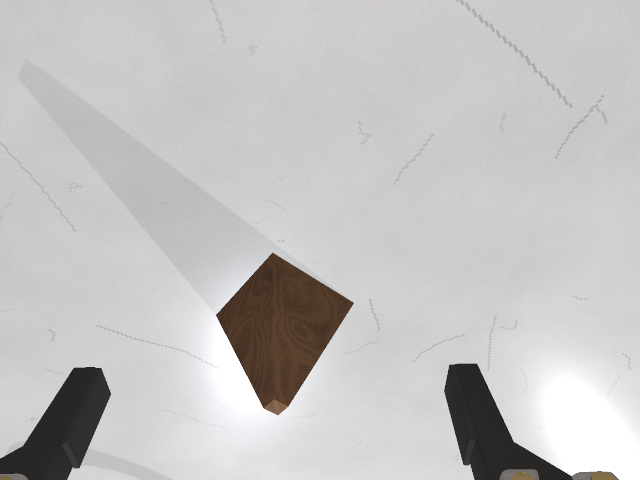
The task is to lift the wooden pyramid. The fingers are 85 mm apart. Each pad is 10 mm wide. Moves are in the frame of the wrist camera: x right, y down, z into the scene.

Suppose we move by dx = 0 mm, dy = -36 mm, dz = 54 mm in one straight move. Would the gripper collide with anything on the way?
Yes.

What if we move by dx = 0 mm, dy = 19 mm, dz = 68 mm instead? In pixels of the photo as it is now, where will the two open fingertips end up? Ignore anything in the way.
[182, 379] and [400, 377]

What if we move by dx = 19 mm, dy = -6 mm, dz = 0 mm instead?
[181, 357] and [520, 354]

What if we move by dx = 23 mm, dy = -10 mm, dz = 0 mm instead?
[200, 342] and [539, 339]

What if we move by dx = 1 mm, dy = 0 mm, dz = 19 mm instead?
[140, 361] and [434, 359]

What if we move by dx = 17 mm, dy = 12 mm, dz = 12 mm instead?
[187, 412] and [497, 410]

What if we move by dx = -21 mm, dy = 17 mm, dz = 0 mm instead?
[25, 446] and [364, 443]
